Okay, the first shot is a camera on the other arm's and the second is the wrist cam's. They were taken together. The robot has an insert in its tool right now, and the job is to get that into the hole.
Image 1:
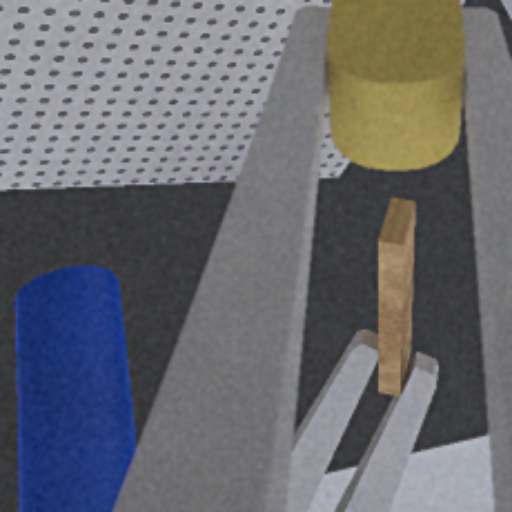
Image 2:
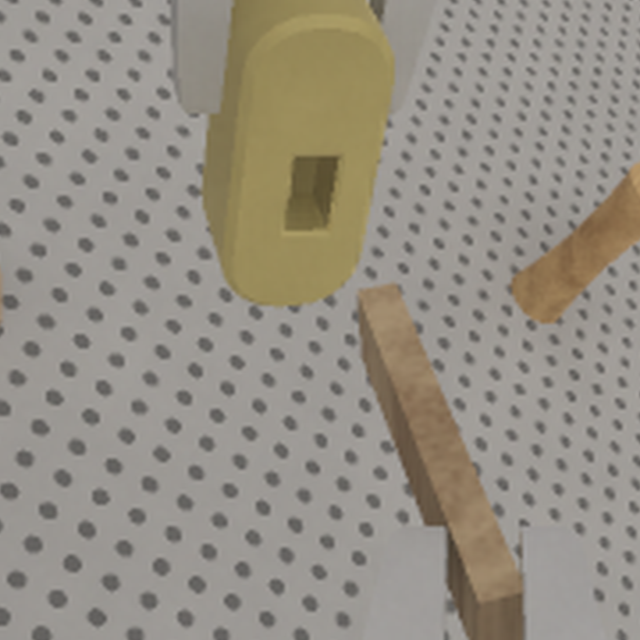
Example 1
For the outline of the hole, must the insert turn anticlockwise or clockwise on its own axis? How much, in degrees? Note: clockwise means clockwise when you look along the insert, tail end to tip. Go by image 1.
12.2° clockwise

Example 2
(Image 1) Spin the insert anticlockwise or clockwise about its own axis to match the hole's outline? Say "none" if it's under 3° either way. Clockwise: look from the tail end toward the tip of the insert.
Clockwise
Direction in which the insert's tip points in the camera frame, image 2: [-0.31, -0.69, 0.65]
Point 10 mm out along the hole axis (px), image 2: [331, 246]
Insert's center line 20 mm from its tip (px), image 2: [431, 453]
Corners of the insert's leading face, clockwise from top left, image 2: [356, 290], [395, 282], [399, 349], [361, 358]
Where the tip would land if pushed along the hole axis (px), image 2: [314, 161]
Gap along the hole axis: 30 mm

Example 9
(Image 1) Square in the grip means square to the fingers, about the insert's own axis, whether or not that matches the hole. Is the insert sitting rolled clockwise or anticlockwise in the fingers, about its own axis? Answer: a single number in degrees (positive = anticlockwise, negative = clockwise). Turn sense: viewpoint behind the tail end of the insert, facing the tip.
-0.6
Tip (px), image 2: [378, 321]
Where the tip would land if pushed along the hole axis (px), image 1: [399, 84]
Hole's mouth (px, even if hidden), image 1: [401, 63]
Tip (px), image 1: [397, 220]

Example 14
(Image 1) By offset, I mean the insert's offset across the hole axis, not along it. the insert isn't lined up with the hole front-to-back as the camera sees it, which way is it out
forward, toward the camera
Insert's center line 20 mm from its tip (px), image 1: [396, 297]
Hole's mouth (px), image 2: [312, 196]
